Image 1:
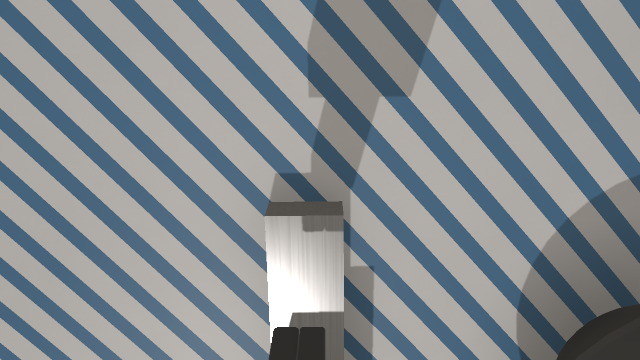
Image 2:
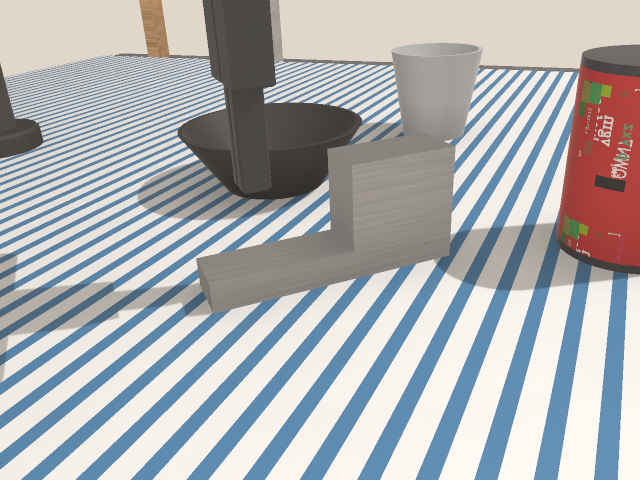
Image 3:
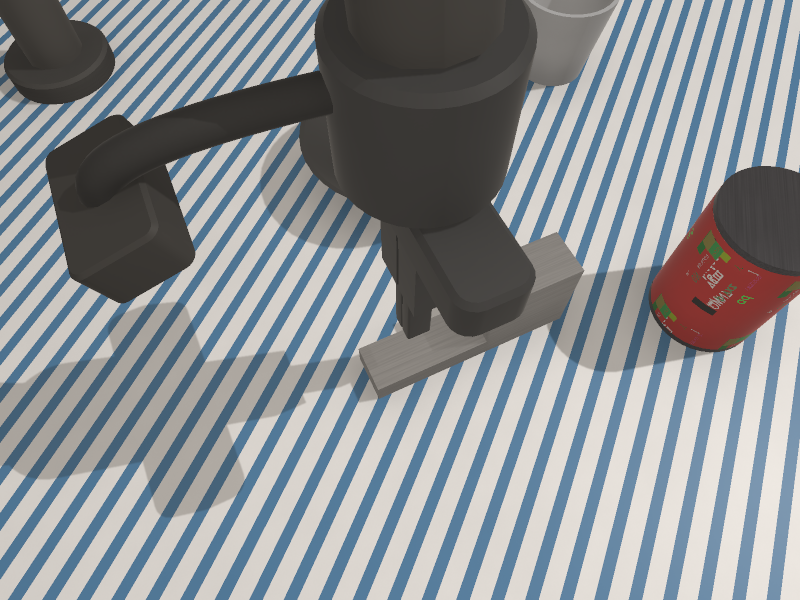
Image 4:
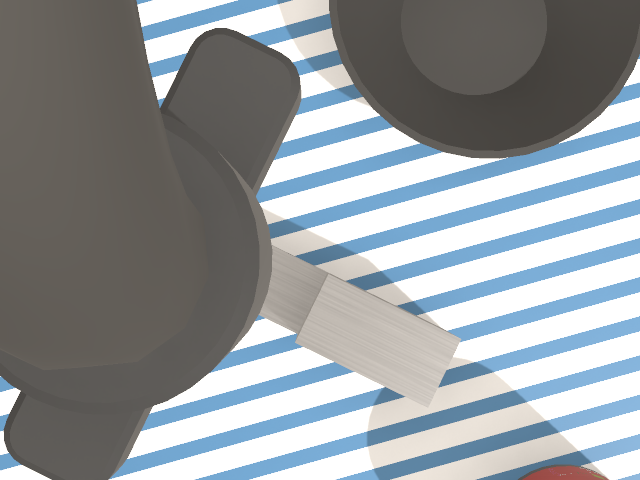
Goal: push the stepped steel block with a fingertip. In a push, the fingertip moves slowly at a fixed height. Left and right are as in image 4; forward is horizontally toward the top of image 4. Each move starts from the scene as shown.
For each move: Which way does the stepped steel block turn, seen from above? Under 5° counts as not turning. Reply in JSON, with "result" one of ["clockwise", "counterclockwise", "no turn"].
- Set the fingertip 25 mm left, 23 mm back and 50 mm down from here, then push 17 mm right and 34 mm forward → {"result": "clockwise"}
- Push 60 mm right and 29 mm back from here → {"result": "no turn"}
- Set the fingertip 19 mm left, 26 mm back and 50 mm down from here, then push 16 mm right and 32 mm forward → {"result": "clockwise"}
